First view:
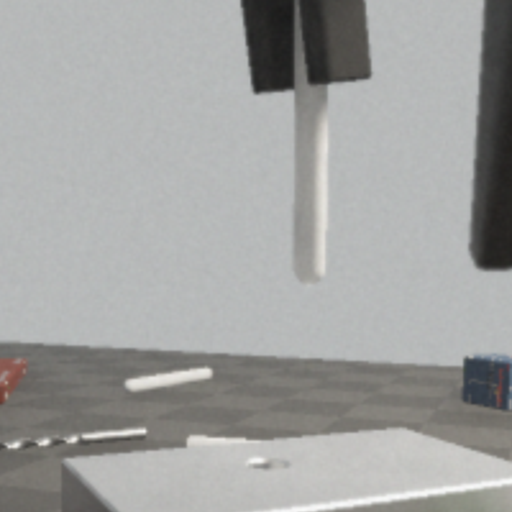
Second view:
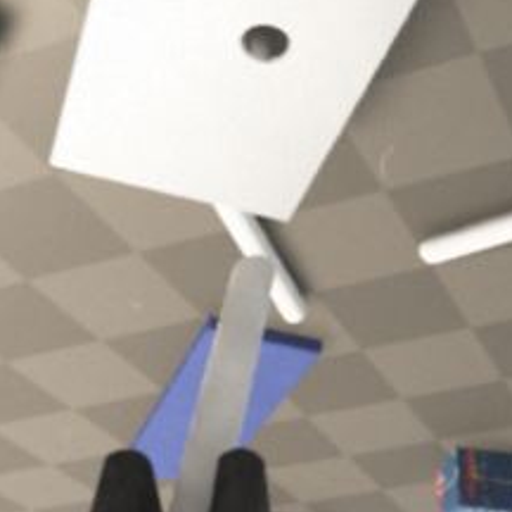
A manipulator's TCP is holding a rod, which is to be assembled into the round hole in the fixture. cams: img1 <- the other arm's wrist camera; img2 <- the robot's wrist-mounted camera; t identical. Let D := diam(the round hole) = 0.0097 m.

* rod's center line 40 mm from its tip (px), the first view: (310, 114)
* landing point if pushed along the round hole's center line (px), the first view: (305, 452)
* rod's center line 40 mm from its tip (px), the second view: (209, 455)
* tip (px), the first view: (309, 284)

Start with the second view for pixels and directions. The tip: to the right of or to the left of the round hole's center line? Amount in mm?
right, 3.0 mm

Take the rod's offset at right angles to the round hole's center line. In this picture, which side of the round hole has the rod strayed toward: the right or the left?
It has strayed toward the right.
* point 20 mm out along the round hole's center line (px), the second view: (257, 116)
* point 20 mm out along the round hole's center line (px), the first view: (269, 379)
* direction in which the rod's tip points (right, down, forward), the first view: [0.00, 0.96, 0.27]
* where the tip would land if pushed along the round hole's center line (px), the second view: (274, 95)
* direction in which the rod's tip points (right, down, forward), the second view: [0.08, -0.65, 0.76]
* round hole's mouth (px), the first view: (267, 463)
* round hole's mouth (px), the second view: (265, 44)

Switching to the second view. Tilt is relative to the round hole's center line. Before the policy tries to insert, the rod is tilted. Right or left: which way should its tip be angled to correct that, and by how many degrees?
Left, 6 degrees

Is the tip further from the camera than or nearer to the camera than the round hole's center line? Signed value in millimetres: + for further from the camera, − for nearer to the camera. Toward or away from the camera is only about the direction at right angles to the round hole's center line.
+14.7

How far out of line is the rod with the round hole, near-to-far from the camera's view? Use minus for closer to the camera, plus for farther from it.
+14.7 mm
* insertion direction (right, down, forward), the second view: [-0.01, -0.74, 0.67]

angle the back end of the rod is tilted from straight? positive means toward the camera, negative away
+7°

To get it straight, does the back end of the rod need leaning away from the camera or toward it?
Away from the camera
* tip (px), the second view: (258, 259)

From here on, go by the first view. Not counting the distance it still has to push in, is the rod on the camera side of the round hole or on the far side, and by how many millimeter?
On the far side, 12.0 mm.

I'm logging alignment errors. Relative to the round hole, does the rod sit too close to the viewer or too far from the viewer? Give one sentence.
It sits too far from the viewer.

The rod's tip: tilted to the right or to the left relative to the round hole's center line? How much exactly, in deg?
right, 1 deg
